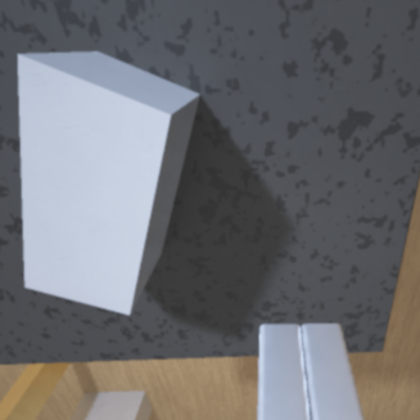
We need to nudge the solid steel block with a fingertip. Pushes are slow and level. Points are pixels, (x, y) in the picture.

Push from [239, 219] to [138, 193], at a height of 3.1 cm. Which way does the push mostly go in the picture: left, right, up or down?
left

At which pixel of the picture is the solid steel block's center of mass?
[114, 188]

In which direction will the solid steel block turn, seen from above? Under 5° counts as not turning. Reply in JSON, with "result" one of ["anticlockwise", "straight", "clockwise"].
{"result": "straight"}
